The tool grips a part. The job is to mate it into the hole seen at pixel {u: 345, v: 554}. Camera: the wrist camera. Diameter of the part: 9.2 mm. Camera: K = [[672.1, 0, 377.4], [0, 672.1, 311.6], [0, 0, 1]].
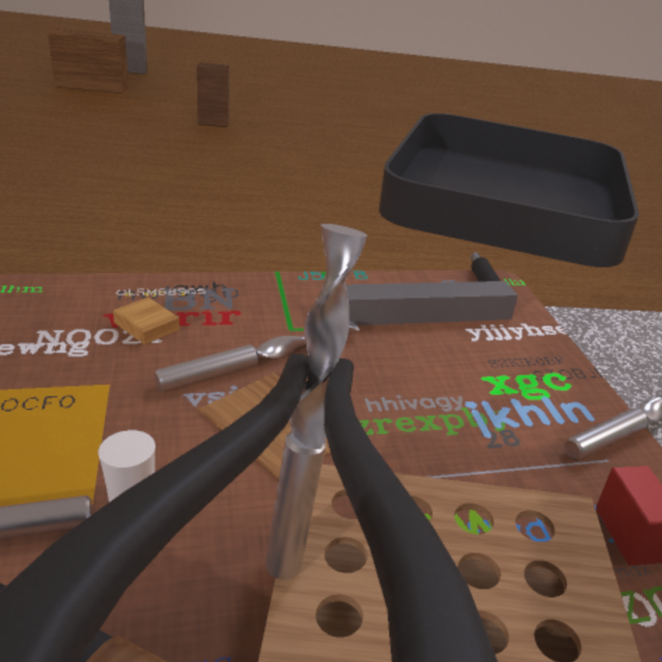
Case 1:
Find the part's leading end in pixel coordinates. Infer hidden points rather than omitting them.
(283, 566)

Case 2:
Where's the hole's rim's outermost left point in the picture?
(324, 552)

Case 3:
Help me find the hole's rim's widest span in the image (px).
43

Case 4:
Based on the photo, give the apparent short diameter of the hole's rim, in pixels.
36

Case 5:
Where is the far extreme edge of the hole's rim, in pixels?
(347, 537)

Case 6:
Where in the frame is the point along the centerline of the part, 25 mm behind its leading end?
(296, 491)

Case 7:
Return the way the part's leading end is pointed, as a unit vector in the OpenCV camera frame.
[-0.19, 0.87, 0.45]

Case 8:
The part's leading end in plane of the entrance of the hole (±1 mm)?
yes

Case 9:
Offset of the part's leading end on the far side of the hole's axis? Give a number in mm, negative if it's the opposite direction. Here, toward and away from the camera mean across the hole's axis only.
-5.7

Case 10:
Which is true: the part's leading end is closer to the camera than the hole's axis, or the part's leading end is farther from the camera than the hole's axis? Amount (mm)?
5.7 mm closer

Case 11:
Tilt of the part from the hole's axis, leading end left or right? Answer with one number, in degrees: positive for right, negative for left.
-4

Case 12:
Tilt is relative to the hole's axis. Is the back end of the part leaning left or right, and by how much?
Right, 4°

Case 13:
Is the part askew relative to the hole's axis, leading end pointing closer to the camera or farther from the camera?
closer
